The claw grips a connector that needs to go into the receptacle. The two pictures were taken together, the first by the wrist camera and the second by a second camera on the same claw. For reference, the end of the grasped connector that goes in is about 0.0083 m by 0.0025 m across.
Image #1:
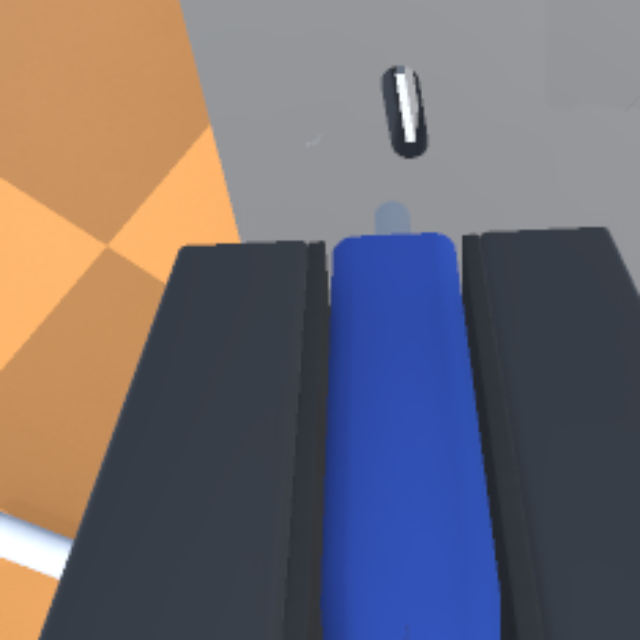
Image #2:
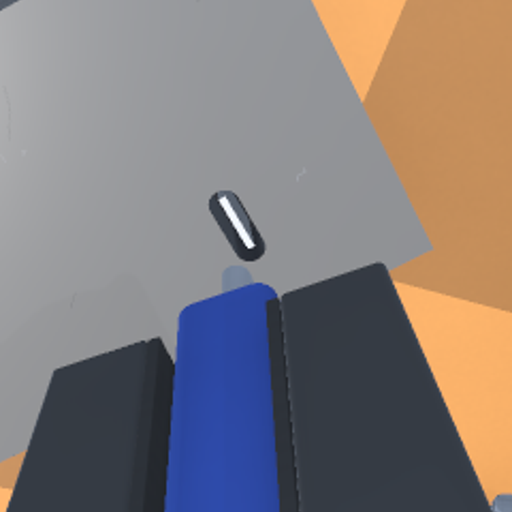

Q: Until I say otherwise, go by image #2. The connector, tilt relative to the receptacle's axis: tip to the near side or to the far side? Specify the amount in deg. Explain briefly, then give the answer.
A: If it were straight, the connector would be seen about 33° from end-on
It's seen about 35° from end-on
Its rear end leans 35 - 33 = 2° to the far side, so its tip points to the near side
Answer: Near side, 2°
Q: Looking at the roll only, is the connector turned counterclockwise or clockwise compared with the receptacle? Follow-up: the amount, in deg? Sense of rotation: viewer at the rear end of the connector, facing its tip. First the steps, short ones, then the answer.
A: Across its tip, its midline runs from (234, 307) to (262, 298)
Matched to the receptacle, that would run from (235, 308) to (261, 296)
So it's rolled about 6° clockwise
Answer: Clockwise, 6°
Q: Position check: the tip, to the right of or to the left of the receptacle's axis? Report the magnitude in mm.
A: Left, 0.4 mm
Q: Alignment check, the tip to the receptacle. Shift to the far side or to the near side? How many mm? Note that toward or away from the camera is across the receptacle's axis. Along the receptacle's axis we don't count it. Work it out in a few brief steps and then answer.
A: Image #2: tip at (248, 302), receptacle at (237, 226)
Image #1: tip at (393, 247), receptacle at (405, 113)
Let g be the gap along the axis, d the offset away from image #2's camera, and s the offset to the right in image #2
s ≈ -0.4 mm
In image #2 it looks 6.6 mm out along the axis: 0.47 g + 0.88 d = 6.6
In image #1 it looks 9.7 mm out along the axis: 0.49 g - 0.87 d - 0.06 s = 9.7
Solving: g = 17.0 mm, d = -1.6 mm
Answer: Far side, 1.6 mm
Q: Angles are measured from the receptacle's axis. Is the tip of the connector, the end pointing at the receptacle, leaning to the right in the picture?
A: Yes
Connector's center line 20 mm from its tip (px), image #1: (403, 453)
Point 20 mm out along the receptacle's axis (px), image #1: (389, 255)
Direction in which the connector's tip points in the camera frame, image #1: [-0.01, -0.47, 0.88]
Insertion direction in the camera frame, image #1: [0.08, -0.48, 0.87]
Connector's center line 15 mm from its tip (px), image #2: (253, 421)
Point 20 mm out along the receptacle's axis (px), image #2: (259, 337)
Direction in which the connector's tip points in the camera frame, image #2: [-0.01, -0.47, 0.88]
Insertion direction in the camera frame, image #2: [-0.09, -0.43, 0.90]
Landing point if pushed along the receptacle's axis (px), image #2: (231, 213)
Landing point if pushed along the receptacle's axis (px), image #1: (406, 129)
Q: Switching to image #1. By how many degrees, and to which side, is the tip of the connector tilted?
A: 5° to the left
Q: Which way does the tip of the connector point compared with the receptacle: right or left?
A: Left
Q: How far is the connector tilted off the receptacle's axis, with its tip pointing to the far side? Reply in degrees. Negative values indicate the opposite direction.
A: 1
